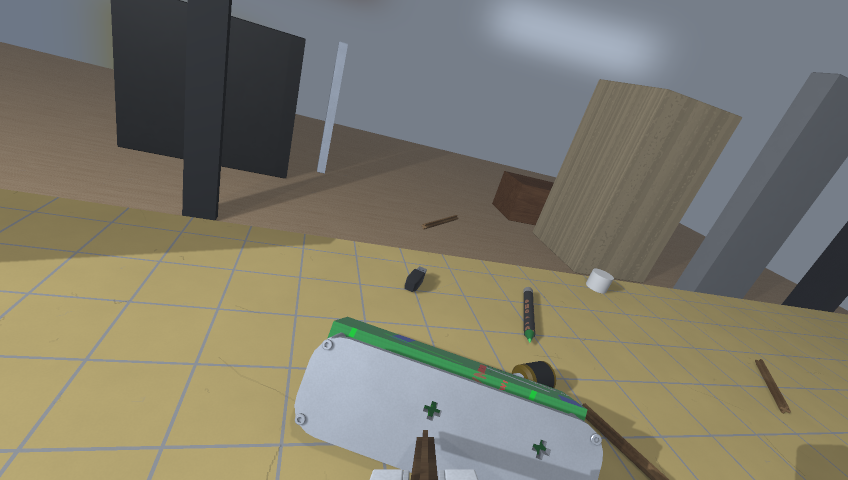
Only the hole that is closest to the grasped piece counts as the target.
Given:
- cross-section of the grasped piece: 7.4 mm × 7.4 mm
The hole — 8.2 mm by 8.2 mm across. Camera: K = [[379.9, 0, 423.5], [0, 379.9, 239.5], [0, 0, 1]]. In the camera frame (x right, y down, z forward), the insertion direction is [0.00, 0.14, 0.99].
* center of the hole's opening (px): [432, 410]
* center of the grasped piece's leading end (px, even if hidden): [425, 439]
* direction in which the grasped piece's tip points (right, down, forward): [0.01, 0.31, 0.95]
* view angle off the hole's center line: 16.4°
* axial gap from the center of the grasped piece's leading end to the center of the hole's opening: 8.3 mm
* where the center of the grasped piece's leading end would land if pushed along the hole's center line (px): [425, 432]
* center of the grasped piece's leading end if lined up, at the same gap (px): [432, 416]
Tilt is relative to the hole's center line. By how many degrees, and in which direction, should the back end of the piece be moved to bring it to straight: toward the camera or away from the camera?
10.2°, away from the camera
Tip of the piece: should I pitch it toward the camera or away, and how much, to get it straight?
Toward, 10.2°
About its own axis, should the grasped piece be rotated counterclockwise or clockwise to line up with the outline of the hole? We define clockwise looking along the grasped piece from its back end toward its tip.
clockwise
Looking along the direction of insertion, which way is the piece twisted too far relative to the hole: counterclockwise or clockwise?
counterclockwise
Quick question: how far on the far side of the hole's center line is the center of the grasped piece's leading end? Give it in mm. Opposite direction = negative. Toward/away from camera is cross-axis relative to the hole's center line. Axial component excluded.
9.0
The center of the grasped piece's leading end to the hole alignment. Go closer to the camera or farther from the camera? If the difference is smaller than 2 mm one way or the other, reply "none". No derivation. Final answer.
closer
